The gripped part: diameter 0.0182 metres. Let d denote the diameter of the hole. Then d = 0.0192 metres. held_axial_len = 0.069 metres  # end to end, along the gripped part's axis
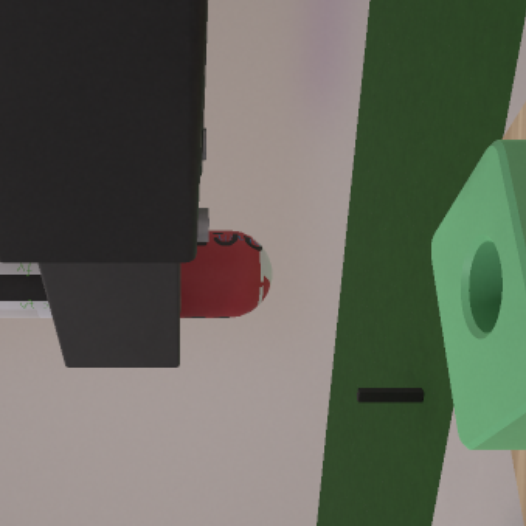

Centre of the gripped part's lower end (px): [271, 274]
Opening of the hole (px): [480, 286]
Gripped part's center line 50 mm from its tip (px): [30, 274]
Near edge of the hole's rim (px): [499, 287]
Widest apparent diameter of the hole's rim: 91 px
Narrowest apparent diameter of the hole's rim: 36 px
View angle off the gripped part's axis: 83°
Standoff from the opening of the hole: 43.7 mm
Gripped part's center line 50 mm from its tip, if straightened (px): [30, 274]
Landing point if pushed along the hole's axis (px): [481, 274]
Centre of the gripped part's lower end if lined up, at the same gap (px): [270, 286]

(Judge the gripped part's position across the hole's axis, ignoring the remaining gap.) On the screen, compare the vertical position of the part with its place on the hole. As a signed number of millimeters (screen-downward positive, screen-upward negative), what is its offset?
-2.6 mm

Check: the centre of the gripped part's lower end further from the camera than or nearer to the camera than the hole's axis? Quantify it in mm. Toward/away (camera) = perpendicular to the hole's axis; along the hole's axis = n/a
Nearer, 0.7 mm

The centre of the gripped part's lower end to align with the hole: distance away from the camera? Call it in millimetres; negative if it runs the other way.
0.7
